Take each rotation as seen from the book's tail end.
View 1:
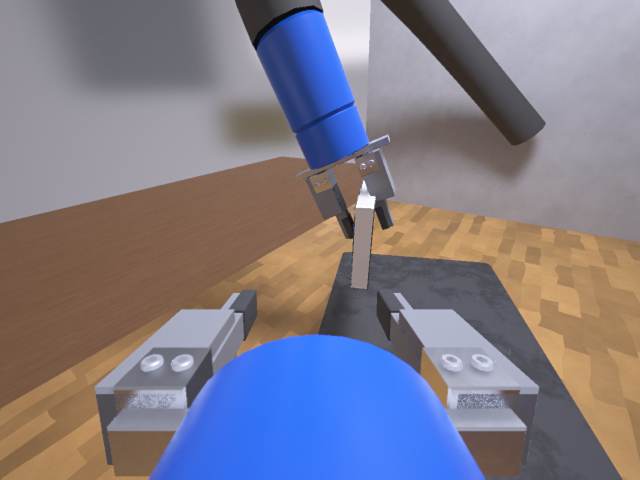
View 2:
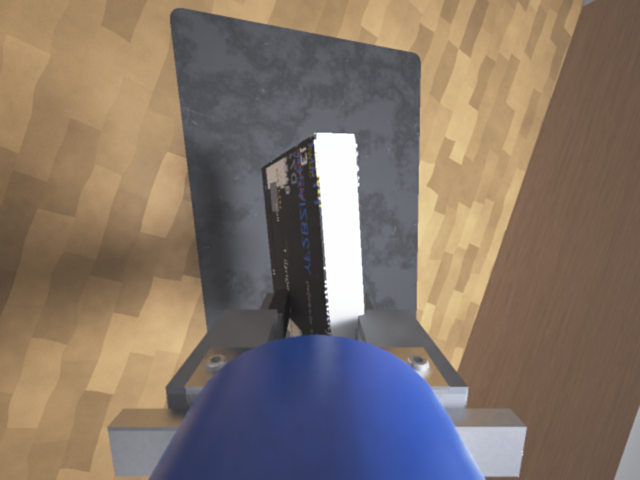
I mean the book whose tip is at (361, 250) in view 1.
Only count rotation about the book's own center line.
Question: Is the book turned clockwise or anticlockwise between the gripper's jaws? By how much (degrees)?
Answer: 24 degrees anticlockwise
